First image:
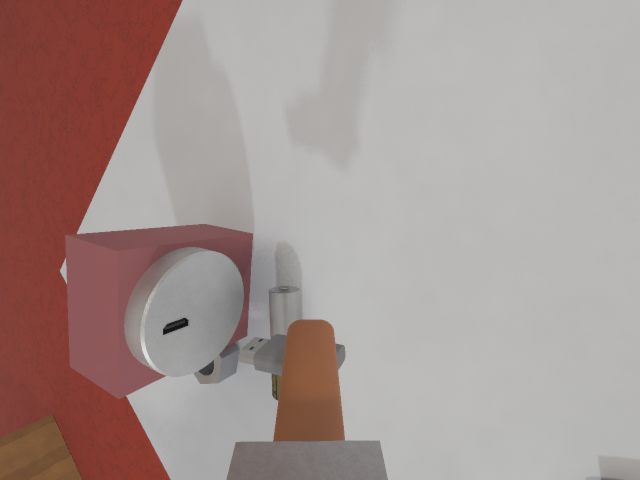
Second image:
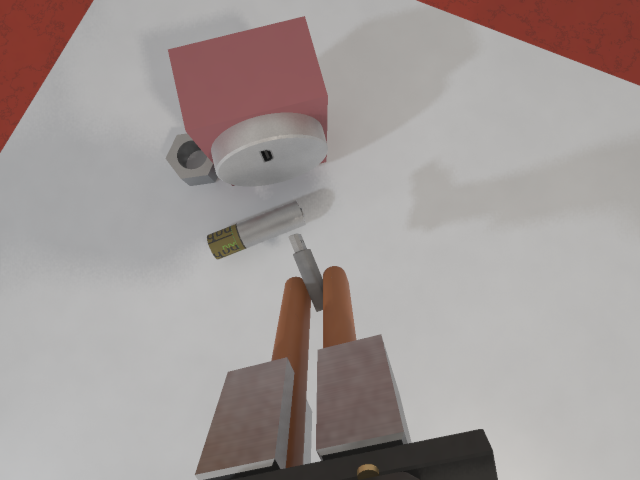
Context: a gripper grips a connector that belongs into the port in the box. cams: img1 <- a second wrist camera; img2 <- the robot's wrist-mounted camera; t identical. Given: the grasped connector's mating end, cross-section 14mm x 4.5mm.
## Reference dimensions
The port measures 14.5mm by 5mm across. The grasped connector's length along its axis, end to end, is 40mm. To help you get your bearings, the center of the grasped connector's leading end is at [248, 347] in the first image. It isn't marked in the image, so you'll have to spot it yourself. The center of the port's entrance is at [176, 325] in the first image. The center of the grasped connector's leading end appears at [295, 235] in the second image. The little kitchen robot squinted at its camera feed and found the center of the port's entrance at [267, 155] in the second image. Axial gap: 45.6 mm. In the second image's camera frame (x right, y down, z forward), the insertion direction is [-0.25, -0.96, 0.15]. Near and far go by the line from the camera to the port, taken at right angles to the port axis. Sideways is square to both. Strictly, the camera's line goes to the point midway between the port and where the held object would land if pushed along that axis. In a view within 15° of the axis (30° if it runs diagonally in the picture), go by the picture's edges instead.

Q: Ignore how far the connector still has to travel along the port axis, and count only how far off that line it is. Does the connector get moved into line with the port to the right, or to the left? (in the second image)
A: left
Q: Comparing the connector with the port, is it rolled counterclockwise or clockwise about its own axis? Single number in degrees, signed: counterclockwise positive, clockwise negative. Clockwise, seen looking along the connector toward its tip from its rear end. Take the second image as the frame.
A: 9
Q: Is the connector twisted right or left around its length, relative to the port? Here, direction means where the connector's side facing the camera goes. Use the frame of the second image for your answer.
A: left
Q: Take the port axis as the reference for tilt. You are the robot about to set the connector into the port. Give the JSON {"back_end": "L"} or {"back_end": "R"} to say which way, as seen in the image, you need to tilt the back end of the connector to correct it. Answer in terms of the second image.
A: {"back_end": "L"}
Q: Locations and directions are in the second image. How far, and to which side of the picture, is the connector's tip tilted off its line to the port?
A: 8° to the left
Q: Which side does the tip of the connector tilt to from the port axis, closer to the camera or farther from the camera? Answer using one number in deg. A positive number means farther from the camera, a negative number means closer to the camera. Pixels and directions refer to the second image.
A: -4
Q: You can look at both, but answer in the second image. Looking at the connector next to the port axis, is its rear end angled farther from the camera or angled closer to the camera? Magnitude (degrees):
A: farther, 4°
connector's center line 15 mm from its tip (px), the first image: [279, 353]
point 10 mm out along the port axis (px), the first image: [190, 331]
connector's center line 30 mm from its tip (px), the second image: [317, 289]
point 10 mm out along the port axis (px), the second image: [271, 172]
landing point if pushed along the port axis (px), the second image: [274, 153]
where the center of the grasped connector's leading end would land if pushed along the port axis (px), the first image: [176, 317]
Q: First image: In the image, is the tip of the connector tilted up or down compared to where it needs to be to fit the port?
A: down
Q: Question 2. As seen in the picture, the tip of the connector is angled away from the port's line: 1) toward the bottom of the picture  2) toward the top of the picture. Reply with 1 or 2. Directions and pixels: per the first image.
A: 1
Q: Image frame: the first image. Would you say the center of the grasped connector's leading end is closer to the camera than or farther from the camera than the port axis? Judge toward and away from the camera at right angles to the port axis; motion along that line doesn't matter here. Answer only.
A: closer
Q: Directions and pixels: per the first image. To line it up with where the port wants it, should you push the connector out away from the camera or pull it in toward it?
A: Push out
